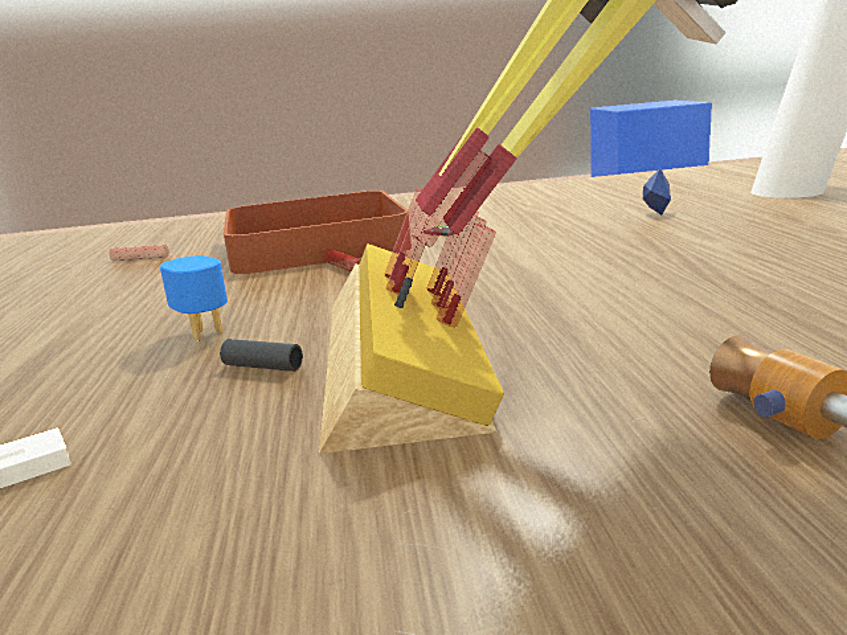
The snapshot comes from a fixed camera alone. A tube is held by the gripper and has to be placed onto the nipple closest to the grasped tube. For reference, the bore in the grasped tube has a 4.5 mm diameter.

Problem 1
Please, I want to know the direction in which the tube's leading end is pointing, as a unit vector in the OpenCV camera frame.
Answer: [-0.57, 0.81, 0.16]

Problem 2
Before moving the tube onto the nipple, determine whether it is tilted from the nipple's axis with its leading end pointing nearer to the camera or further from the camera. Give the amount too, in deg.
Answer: 6° nearer

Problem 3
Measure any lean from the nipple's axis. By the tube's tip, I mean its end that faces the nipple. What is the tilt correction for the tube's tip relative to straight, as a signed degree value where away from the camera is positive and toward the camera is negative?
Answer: +6°

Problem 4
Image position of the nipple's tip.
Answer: [409, 278]

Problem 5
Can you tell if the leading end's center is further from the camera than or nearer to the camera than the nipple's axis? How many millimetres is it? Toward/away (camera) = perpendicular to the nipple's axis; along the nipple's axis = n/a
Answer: Can't tell exactly from this view: somewhere between 3.0 mm nearer and 8.0 mm further. A closer look or another angle would help.

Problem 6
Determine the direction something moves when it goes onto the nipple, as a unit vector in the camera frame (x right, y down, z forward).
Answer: [-0.36, 0.89, 0.27]

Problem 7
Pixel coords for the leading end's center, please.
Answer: [421, 241]

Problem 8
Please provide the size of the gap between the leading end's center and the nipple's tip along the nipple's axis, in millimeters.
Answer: 16.3

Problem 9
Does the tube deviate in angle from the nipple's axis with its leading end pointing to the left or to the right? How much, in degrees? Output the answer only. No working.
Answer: 13° left

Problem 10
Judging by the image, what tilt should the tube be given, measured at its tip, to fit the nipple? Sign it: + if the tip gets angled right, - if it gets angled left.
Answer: 13°

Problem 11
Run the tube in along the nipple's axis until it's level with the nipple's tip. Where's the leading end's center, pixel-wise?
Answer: [407, 276]

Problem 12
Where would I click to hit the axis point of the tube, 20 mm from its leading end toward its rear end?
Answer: [448, 202]
